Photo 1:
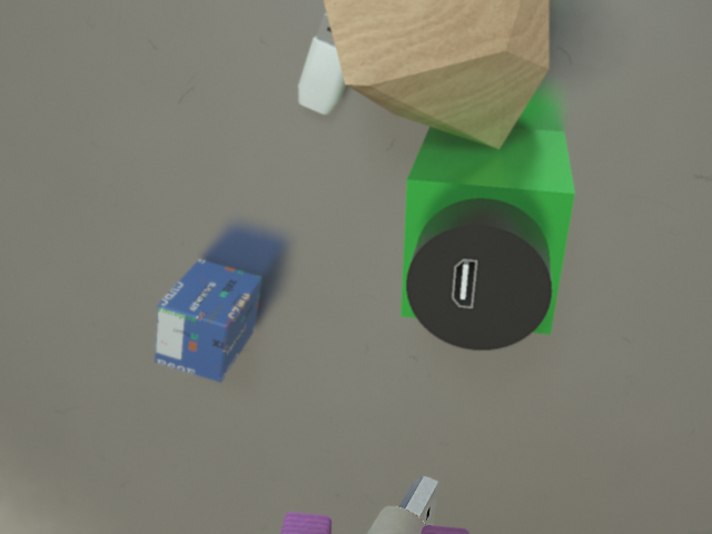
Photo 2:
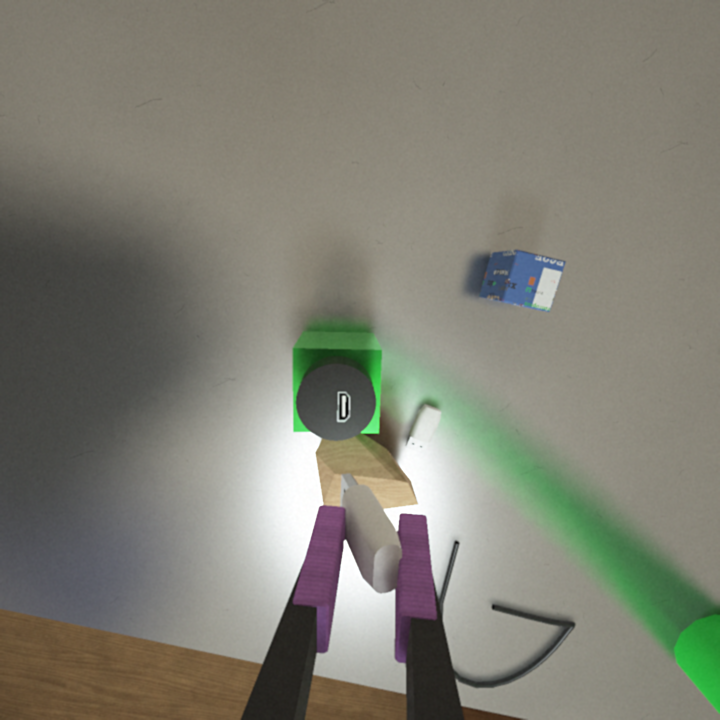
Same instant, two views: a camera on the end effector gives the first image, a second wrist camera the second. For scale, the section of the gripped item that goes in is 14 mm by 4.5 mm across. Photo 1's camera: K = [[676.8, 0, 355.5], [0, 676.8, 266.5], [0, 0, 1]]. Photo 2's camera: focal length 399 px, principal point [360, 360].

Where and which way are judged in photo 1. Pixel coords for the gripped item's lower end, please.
[424, 503]
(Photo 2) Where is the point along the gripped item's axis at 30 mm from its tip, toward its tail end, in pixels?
[381, 558]
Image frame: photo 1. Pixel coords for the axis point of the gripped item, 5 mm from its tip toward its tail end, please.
[413, 523]
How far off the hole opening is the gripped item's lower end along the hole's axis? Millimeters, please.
82 mm
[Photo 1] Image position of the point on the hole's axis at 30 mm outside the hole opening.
[454, 342]
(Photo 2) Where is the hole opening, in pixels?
[343, 406]
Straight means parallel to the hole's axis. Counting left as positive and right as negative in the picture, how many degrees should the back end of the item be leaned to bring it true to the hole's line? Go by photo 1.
-15°
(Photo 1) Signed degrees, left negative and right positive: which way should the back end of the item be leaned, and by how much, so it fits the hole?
+15°
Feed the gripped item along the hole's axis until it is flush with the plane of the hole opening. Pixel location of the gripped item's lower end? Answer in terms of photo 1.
[461, 284]
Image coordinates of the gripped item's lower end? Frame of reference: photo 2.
[347, 494]
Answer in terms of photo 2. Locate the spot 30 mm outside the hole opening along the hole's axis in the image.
[344, 429]
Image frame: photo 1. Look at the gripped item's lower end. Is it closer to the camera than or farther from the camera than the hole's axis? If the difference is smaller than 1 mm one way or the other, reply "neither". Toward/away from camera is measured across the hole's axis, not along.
neither
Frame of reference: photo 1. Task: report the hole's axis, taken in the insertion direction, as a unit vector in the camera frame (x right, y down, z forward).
[0.22, -0.46, 0.86]
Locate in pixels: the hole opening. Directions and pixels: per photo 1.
[464, 283]
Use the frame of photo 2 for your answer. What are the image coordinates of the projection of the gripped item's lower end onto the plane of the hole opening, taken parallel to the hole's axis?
[345, 406]
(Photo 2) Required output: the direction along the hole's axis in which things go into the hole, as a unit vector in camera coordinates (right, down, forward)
[-0.04, -0.22, 0.97]
